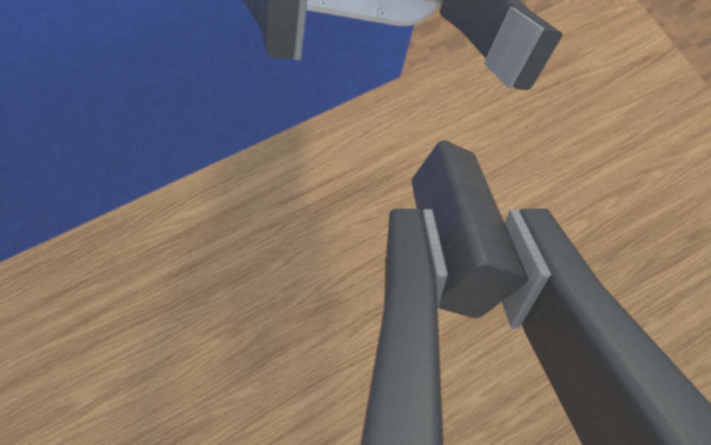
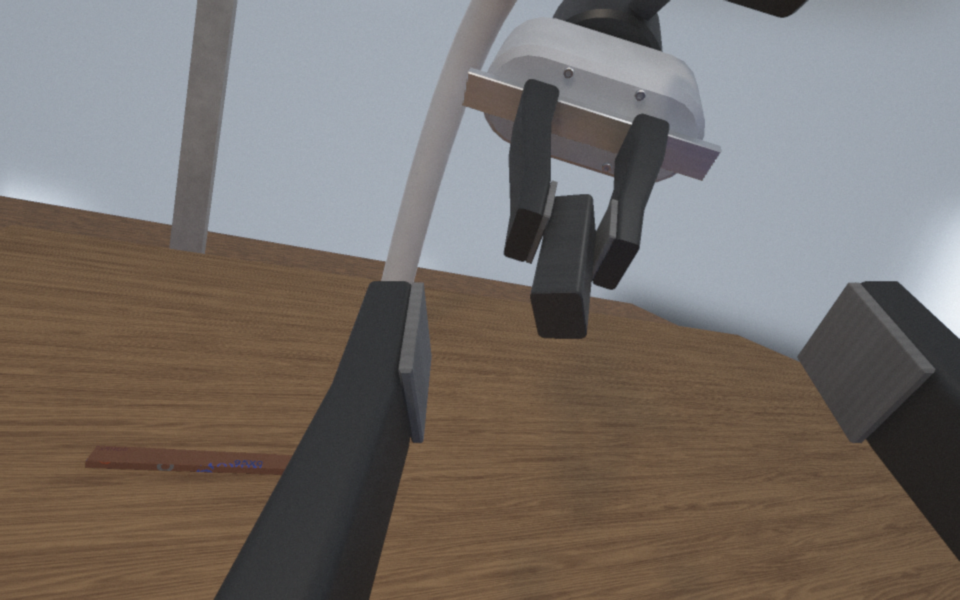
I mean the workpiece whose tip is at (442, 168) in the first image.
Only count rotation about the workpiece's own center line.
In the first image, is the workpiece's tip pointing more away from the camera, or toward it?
away

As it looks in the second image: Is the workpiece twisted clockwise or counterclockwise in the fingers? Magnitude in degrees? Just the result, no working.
25° counterclockwise
